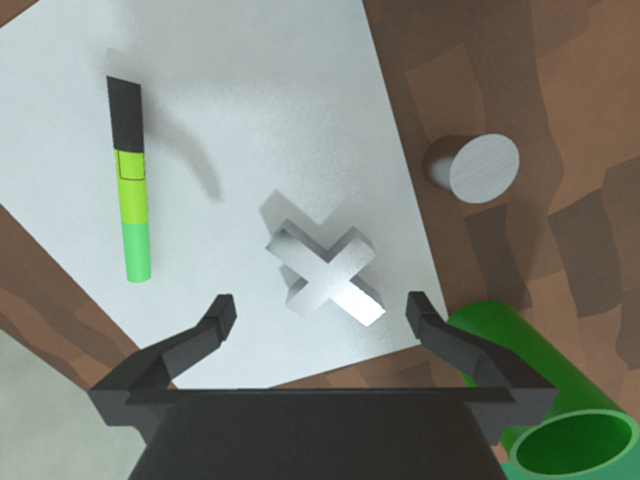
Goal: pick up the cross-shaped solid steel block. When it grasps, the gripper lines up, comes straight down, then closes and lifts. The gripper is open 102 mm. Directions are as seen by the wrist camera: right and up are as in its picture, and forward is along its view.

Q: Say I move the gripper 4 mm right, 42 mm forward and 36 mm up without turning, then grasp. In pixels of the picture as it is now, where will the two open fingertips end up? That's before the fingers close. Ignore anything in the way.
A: [259, 244] and [392, 242]

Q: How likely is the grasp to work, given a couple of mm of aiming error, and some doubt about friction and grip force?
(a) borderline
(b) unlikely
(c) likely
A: a
